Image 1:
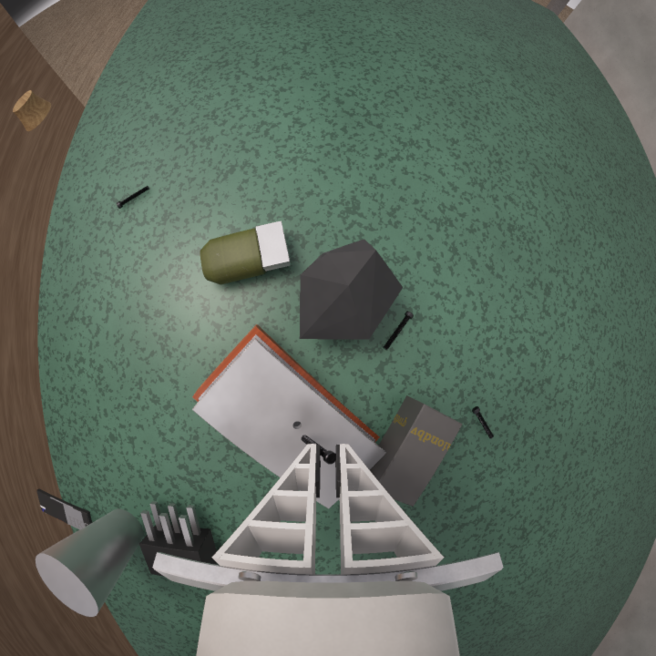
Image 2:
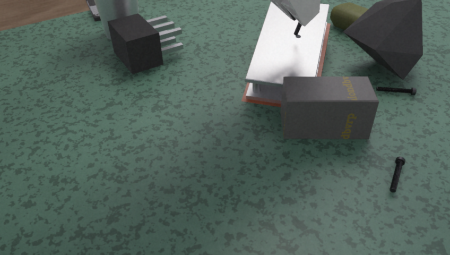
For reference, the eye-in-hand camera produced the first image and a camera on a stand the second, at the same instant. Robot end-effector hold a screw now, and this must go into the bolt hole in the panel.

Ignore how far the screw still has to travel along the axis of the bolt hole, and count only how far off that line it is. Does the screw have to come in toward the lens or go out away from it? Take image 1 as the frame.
in
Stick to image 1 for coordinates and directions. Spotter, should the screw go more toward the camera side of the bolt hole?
Yes
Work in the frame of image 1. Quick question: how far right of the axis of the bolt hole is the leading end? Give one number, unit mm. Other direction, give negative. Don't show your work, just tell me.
1
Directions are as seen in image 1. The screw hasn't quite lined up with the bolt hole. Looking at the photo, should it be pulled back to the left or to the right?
It should be pulled back to the left.
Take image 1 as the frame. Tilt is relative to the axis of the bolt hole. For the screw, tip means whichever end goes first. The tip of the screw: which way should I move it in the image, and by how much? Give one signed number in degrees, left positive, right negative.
-16.4°
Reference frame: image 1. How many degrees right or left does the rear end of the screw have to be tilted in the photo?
16.4° left.
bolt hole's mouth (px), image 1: (297, 425)
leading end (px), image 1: (304, 438)
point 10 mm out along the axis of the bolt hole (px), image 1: (300, 435)
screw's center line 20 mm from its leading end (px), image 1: (327, 455)
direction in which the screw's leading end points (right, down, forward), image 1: [-0.48, 0.00, 0.88]
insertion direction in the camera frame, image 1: [-0.22, -0.09, 0.97]
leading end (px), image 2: (295, 34)
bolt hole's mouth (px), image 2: (298, 36)
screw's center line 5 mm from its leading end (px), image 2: (297, 28)
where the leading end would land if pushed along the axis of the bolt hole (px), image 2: (295, 40)
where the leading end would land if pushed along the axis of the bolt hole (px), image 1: (302, 433)
